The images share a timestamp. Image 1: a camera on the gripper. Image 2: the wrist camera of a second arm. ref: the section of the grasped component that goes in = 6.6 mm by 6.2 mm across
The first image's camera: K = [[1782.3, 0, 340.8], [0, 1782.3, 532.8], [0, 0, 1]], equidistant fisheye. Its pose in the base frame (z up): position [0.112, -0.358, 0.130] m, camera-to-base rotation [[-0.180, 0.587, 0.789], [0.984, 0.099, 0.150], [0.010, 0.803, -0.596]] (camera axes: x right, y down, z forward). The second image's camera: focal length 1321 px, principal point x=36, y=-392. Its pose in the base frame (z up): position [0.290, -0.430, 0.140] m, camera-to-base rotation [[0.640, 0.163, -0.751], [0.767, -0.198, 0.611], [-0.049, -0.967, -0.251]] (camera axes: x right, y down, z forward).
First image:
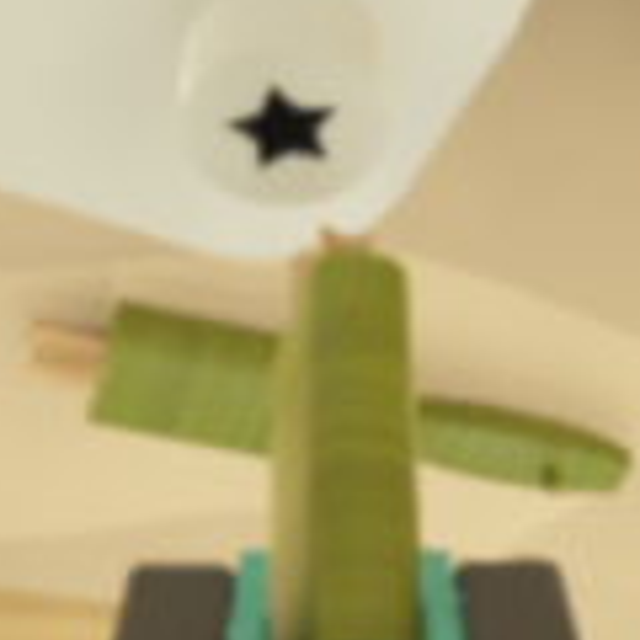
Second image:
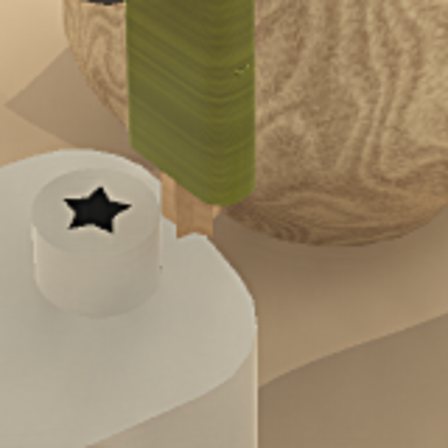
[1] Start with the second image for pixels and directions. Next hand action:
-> Turn the grasped component 12° clockwise, as seen from its tail end. Move the grasped component 10.8 mm left and 3.5 mm to the far side. Then push it straight in.
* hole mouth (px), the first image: x=284, y=129
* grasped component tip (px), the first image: x=337, y=251
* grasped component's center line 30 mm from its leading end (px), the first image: x=341, y=590
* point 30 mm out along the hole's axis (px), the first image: x=277, y=466
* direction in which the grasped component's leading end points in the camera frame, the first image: [-0.01, -0.80, 0.59]
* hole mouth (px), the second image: x=95, y=210
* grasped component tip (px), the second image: x=191, y=221
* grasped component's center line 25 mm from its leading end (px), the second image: x=187, y=21
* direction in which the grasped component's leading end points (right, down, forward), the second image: [0.05, 0.97, 0.25]
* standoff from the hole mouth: 1.3 mm
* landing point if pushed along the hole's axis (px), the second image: x=192, y=231
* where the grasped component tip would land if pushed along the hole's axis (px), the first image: x=337, y=239
